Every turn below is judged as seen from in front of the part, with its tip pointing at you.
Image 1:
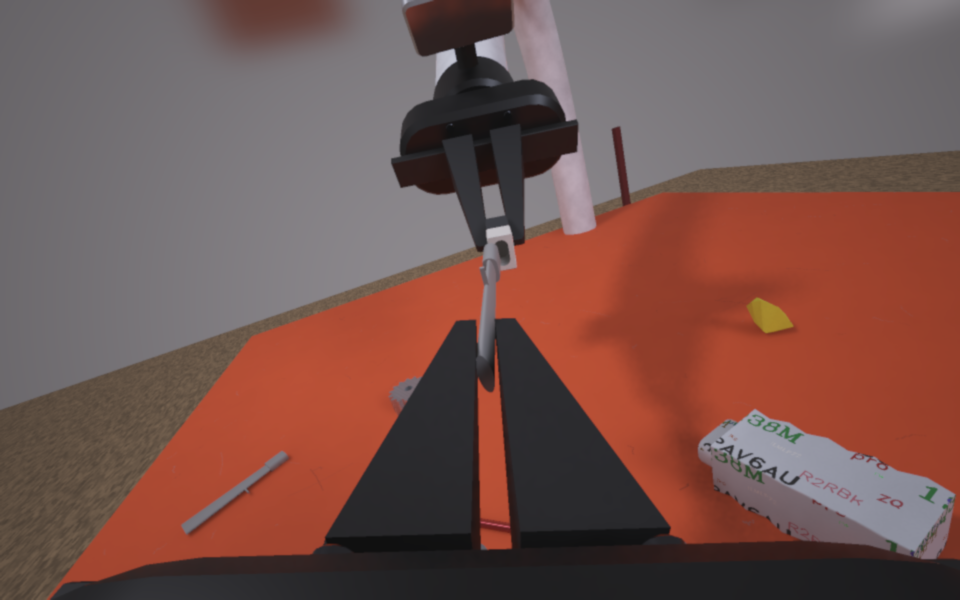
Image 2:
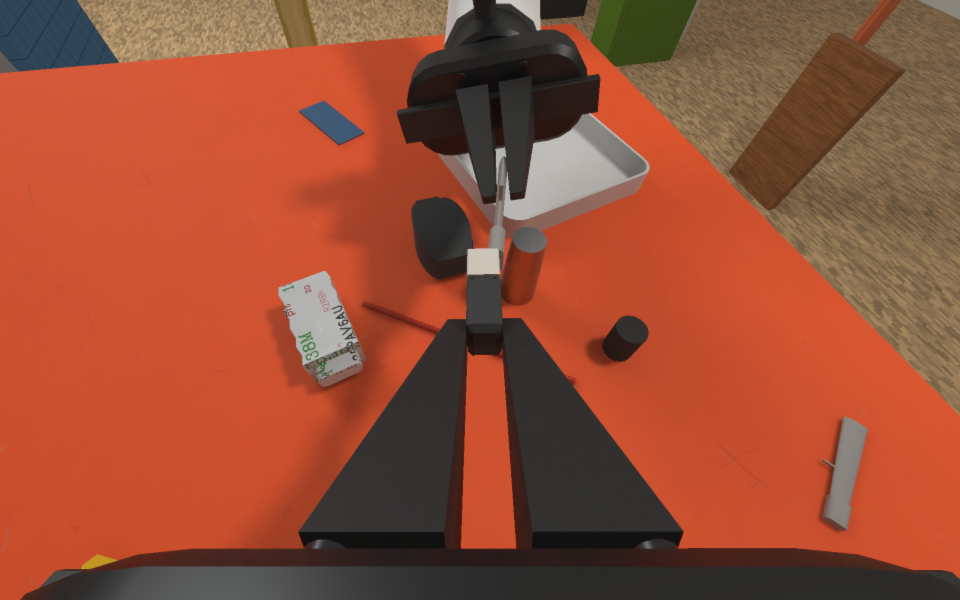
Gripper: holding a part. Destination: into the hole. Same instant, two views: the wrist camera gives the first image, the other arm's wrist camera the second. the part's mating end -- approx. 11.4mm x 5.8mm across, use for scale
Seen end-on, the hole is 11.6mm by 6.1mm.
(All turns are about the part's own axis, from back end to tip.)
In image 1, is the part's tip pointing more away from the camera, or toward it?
away
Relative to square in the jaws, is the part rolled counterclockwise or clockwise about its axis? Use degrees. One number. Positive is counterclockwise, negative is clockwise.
-11
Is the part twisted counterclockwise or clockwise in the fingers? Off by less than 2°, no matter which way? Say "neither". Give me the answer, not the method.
clockwise
